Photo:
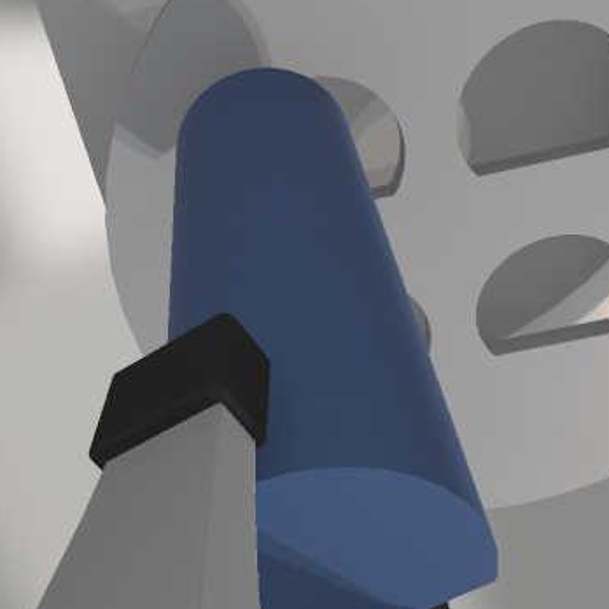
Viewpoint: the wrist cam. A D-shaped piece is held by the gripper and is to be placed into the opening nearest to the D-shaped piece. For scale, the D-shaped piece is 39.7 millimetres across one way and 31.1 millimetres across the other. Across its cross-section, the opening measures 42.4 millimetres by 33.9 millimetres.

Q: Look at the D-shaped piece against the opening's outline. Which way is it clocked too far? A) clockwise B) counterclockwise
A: B
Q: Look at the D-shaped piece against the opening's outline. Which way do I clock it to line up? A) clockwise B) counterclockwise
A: A
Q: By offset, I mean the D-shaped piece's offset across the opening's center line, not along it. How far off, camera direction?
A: 9.8 mm too close to the camera.
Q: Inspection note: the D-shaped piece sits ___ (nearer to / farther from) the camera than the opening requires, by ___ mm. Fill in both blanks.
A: Nearer to, 9.8 mm
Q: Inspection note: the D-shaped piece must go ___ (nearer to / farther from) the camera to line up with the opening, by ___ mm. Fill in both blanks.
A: Farther from, 9.8 mm
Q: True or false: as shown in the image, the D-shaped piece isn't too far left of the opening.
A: False
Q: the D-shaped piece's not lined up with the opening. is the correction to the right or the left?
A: to the right
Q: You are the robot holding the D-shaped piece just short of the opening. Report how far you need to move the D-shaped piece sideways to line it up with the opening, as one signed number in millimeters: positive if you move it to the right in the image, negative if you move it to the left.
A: +12.0 mm
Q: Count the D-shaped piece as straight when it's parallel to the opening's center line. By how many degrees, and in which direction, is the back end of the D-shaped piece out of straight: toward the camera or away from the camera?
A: 5°, away from the camera
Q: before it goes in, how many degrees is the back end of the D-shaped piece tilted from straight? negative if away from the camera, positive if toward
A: -5°
